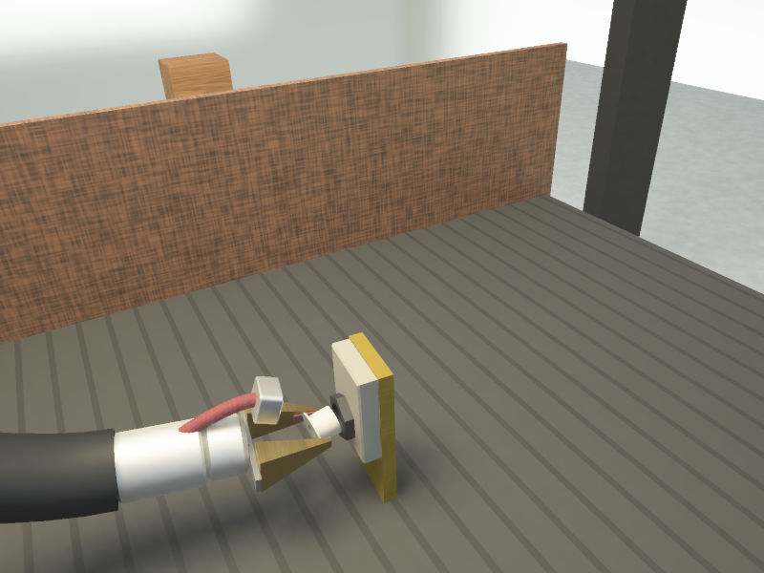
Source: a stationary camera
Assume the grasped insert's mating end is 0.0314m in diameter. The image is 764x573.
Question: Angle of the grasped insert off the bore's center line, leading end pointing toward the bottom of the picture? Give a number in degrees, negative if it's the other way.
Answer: -11.6

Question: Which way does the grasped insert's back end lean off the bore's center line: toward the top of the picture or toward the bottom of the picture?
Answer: Down

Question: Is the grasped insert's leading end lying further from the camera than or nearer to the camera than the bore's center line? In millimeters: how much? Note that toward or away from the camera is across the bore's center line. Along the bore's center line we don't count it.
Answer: Can't tell exactly from this view: somewhere between 14.0 mm nearer and 7.0 mm further. I'd look again from closer, or from another side.

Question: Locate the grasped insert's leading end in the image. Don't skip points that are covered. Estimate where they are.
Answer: (334, 418)

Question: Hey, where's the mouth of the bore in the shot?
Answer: (337, 417)

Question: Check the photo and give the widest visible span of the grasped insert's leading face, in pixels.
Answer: 30

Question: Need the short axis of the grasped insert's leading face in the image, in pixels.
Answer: 6

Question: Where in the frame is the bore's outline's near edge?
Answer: (340, 416)

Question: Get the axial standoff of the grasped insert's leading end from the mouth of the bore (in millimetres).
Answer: 4.2

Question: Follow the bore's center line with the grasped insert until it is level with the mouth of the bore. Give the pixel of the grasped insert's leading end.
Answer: (337, 417)

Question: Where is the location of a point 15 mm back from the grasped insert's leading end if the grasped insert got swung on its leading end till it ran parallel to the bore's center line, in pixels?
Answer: (320, 423)
